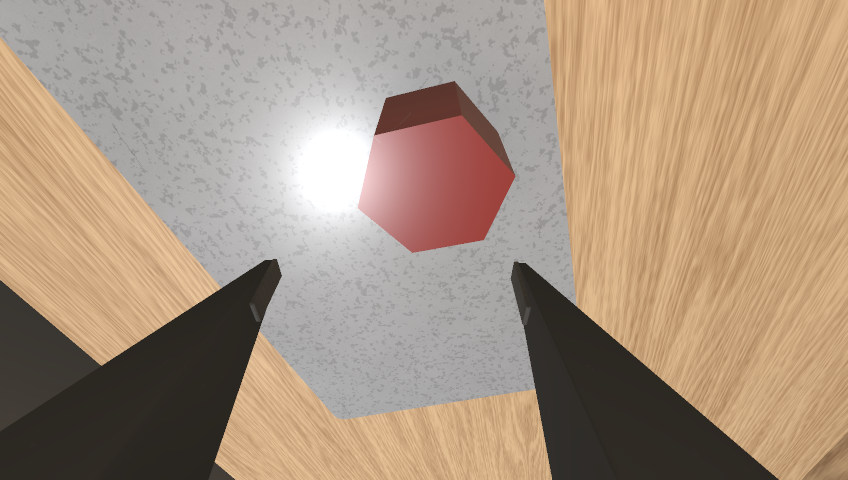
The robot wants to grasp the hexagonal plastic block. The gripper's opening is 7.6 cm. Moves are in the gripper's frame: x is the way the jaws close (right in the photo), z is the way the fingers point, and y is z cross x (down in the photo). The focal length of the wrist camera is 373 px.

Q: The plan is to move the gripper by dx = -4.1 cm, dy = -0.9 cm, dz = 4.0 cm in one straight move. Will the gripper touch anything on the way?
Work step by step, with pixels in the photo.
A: Path of the gripper's tip: (395, 268) to (298, 184)
Height above the table: 7.5 cm to 3.5 cm
After 4.6 cm, a finger hits the hexagonal plastic block at (415, 192).
Answer: Yes

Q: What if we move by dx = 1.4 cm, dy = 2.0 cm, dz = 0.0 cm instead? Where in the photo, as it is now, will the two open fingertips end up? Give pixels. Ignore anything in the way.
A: (331, 310) and (543, 312)

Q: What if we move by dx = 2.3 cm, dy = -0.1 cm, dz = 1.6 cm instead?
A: (356, 236) and (567, 238)
